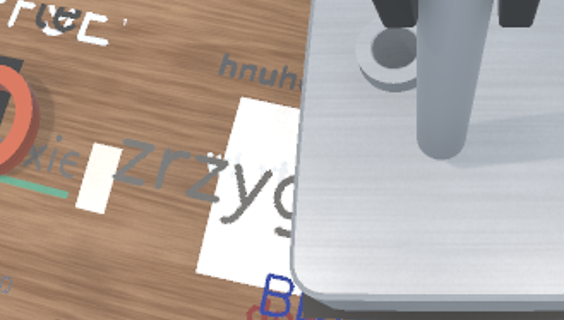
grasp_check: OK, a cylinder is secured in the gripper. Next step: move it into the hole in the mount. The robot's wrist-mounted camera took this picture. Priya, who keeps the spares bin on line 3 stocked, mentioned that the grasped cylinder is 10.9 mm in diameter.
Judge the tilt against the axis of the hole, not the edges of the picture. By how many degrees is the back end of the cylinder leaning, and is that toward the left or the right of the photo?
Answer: 4°, toward the right.
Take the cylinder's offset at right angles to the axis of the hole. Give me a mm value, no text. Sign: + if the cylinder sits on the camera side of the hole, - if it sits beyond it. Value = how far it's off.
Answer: 25.7
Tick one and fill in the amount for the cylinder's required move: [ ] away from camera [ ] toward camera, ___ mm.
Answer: Away from camera, 25.7 mm
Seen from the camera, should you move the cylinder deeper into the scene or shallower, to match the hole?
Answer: Deeper
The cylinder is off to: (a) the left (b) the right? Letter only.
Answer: b
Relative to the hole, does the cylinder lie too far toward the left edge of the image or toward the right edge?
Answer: It lies too far toward the right edge.
